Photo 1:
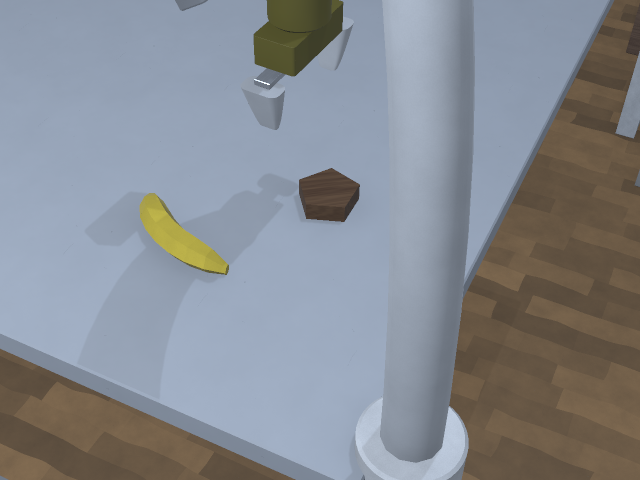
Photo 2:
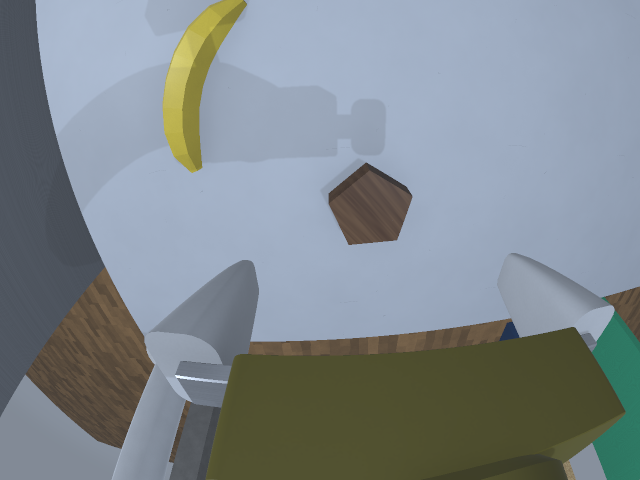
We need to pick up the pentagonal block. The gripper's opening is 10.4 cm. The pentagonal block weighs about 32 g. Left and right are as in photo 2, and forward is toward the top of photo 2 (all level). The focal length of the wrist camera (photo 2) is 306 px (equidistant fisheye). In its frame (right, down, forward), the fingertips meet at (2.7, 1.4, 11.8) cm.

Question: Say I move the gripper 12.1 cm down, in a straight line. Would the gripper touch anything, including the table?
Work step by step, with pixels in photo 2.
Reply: Path of the gripper's tip: (387, 275) to (358, 174)
Height above the table: 13.1 cm to 1.1 cm
Nothing is in the way.
Answer: No.

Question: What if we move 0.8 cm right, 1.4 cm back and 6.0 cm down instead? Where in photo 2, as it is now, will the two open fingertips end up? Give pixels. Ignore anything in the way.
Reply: (291, 233) and (461, 230)

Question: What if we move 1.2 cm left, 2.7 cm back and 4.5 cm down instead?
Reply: (256, 265) and (435, 261)

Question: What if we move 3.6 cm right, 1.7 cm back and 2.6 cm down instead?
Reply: (341, 272) and (522, 264)

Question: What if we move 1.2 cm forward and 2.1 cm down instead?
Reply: (263, 225) and (488, 221)

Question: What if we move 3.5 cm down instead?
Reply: (269, 233) and (471, 230)

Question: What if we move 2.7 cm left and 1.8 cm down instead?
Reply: (208, 251) and (434, 247)

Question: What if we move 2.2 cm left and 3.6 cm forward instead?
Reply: (186, 195) and (478, 189)

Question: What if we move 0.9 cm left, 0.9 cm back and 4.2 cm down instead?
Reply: (257, 241) and (449, 237)
